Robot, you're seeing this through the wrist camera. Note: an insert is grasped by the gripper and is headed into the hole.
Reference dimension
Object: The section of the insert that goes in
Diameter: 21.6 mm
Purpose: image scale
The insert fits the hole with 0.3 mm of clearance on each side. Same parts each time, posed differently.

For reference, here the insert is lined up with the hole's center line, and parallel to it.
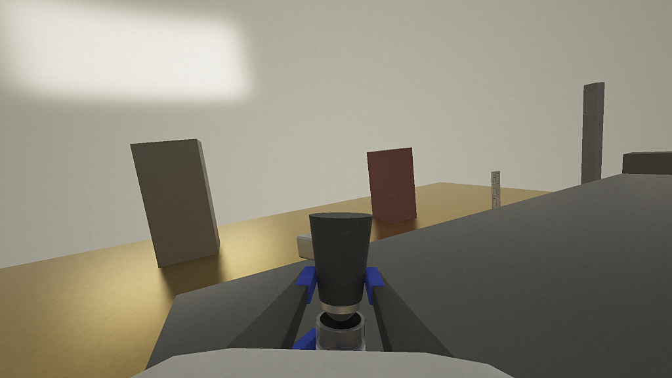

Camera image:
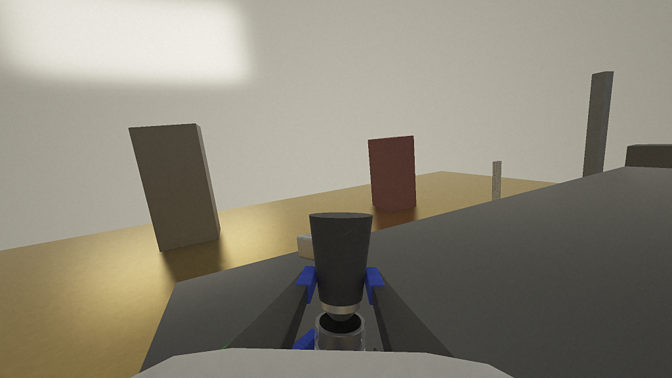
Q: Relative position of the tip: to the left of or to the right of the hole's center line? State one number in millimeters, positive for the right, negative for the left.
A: 0
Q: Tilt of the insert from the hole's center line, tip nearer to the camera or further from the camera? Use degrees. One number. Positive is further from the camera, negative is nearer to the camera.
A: -3
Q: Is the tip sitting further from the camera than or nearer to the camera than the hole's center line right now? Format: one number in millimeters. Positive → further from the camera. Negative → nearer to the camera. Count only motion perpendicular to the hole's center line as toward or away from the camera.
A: 3
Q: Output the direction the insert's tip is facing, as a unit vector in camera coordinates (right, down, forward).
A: [0.00, 1.00, -0.01]

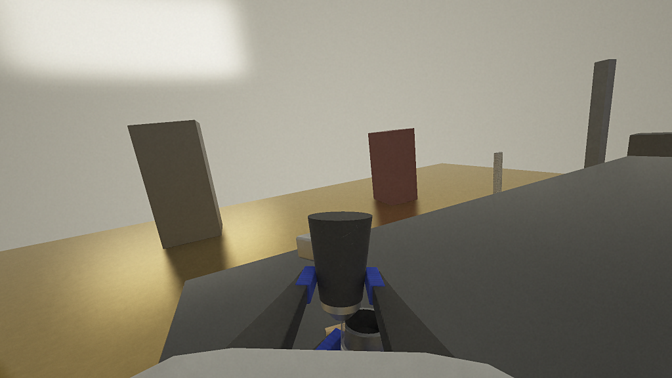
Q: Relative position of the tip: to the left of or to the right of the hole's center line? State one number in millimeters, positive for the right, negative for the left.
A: -13
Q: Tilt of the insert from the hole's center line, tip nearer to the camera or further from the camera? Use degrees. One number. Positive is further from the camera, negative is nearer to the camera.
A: -2
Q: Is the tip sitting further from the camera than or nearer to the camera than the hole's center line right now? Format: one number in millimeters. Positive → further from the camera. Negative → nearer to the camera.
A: 3
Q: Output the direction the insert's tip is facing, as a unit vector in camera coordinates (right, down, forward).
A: [0.01, 1.00, 0.04]

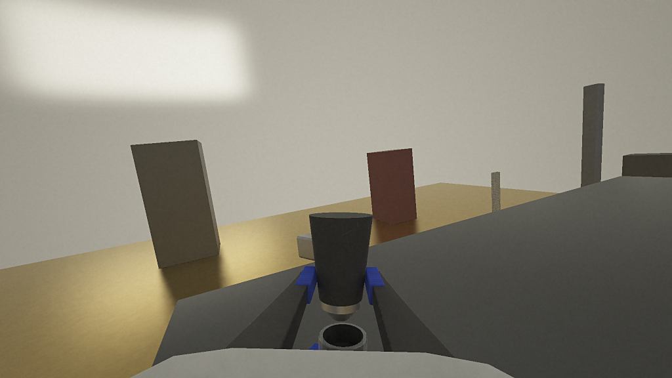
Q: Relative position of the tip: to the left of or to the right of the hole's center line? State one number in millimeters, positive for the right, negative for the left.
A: -1
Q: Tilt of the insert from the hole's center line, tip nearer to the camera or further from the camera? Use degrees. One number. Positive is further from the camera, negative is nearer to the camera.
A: 0
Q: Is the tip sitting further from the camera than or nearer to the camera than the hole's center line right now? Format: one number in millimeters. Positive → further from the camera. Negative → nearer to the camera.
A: -3
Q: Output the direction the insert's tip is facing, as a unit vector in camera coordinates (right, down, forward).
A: [0.00, 1.00, -0.01]

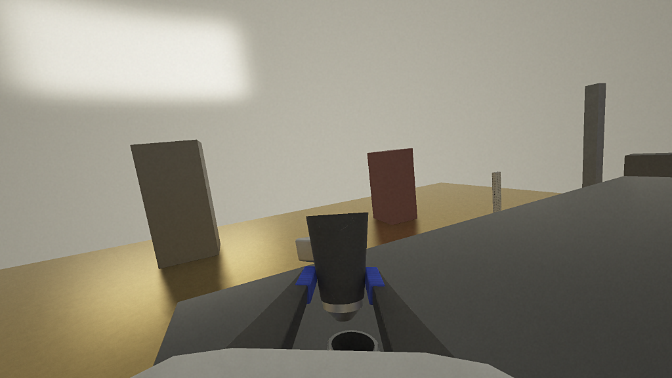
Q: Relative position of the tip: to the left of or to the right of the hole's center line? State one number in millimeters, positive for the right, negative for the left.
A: -5
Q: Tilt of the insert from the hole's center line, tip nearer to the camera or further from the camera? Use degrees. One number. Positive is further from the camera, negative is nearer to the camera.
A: -5
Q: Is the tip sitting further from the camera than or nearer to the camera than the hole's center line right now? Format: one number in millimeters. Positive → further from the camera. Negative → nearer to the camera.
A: 3
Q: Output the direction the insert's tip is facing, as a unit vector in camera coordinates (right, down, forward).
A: [0.06, 0.99, -0.10]

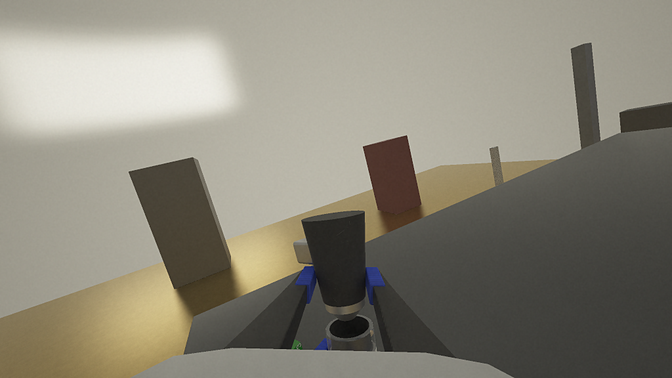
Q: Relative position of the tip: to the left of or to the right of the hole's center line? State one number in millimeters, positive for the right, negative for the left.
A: 0
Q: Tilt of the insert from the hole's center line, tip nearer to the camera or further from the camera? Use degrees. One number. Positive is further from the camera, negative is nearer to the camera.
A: 0
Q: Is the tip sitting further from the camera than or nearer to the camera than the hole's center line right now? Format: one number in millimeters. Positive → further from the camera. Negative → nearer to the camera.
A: -3
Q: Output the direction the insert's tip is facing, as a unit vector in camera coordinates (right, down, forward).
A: [0.14, 0.99, 0.00]

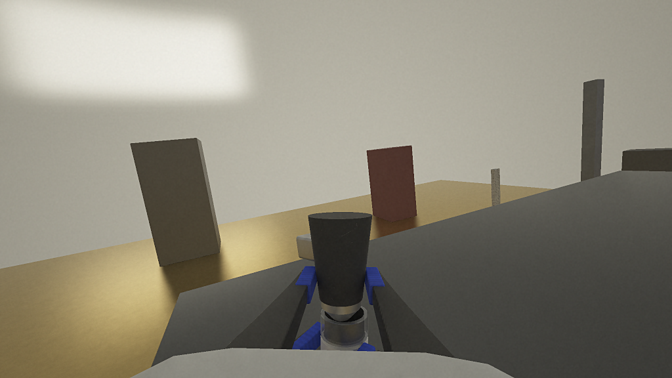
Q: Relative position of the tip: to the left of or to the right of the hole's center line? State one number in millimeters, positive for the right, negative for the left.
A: -2
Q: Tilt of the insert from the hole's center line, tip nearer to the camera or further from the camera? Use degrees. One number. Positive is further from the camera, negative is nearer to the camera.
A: 1
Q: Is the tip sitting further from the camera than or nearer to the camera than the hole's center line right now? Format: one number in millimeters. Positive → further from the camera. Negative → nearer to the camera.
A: -6
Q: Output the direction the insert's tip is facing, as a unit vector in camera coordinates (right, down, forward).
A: [0.01, 1.00, 0.01]

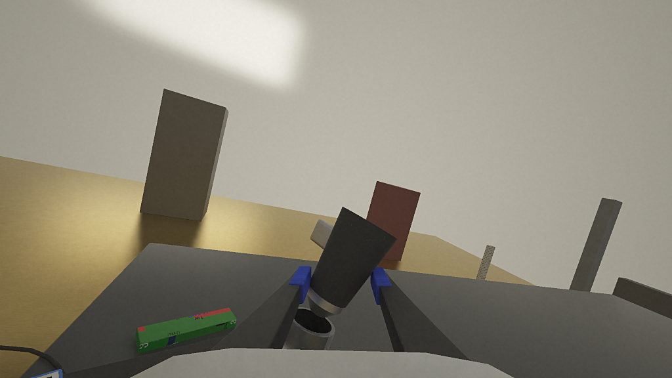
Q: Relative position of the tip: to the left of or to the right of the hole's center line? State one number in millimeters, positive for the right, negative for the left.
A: 1
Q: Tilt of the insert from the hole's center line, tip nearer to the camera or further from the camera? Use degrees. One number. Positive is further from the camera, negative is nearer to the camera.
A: -1
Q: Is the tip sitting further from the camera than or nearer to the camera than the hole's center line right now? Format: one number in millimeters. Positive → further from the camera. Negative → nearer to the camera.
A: 2
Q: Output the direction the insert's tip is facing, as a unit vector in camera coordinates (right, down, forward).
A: [-0.52, 0.85, -0.08]
